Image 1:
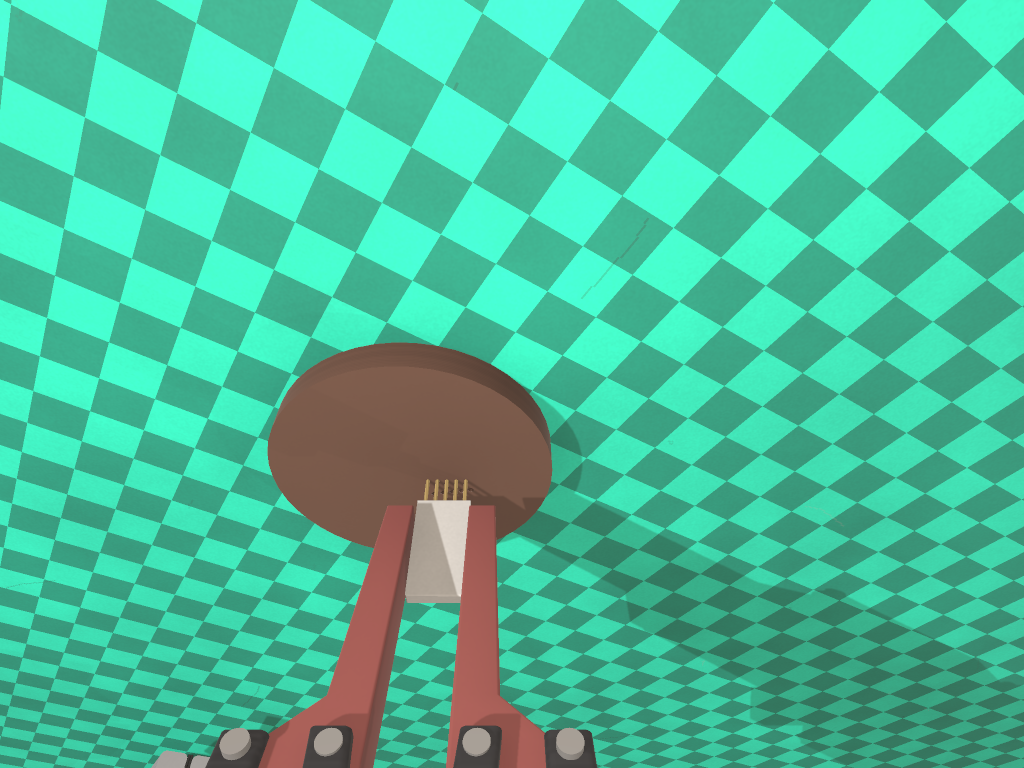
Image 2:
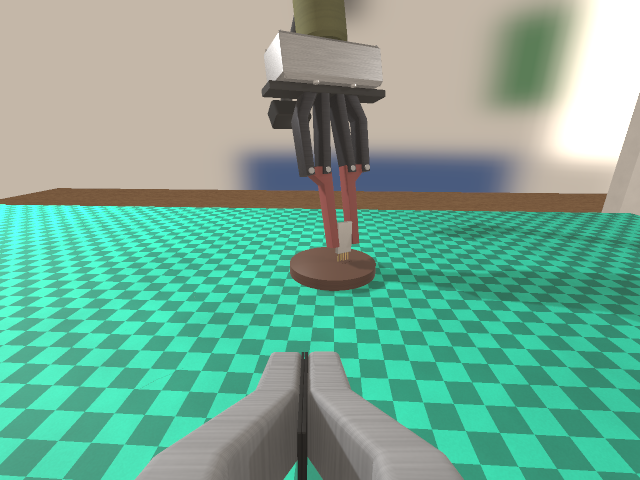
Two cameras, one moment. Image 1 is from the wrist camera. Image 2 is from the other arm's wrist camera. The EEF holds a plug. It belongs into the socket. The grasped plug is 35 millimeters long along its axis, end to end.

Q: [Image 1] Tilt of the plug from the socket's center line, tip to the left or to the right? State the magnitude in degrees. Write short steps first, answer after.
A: Tip at [446, 480]
30 mm back along its center line: [437, 580]
If it were straight, that would be at [437, 579]
The difference has a component of 0.2 px to the left
At about 4.28 px/mm, that's 0.2 / 4.28 = 0.0 mm
Its back end leans asin(0.0 / 30) = 0° that way
So: 0 degrees
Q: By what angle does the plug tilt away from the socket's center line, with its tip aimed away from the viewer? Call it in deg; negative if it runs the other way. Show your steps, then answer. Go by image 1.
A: If it were straight, the plug would be seen about 50° from end-on
It's seen about 51° from end-on
Its back end leans 51 - 50 = 1° away from the viewer, so its tip points toward the viewer
So: -1
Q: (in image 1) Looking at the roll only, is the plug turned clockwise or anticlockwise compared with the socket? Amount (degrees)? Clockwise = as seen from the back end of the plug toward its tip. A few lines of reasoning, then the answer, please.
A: Across its tip, its midline runs from [426, 480] to [467, 480]
Matched to the socket, that would run from [426, 482] to [467, 478]
So it's rolled about 10° clockwise
So: Clockwise, 10 degrees
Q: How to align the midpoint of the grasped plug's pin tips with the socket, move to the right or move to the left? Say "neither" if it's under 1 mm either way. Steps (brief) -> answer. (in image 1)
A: Tip at [446, 480], socket at [452, 492]
Gap along the axis ≈ 0.2 mm
Pushed straight in, it lands at [447, 480]
Its miss has a component of 6.6 px to the left
Scale that way ≈ 3.7 px/mm
Offset = 6.6 / 3.7 = 1.8 mm
So: Right
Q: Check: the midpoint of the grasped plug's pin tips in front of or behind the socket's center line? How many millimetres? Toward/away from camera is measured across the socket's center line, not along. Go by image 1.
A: In front, 4.8 mm
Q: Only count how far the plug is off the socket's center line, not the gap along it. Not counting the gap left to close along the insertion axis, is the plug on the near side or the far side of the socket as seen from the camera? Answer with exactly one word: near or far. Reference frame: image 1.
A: near
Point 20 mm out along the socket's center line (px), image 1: [447, 554]
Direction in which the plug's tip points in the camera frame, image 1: [0.00, -0.67, 0.74]
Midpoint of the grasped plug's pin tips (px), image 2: [343, 260]
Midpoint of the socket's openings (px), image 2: [347, 262]
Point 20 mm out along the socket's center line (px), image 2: [348, 240]
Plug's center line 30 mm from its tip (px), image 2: [344, 227]
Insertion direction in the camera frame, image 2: [0.00, 0.94, 0.33]
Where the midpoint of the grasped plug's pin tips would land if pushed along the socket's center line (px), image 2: [343, 260]
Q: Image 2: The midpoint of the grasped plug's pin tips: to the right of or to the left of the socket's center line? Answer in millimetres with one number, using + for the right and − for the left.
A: -3.8
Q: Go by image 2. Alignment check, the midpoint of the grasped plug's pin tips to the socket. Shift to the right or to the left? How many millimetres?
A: Right, 3.8 mm
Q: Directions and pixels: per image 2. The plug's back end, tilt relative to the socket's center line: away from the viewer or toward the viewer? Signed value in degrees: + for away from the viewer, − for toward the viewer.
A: -1
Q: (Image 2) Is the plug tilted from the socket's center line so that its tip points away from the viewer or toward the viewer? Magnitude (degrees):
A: Away, 1 degree
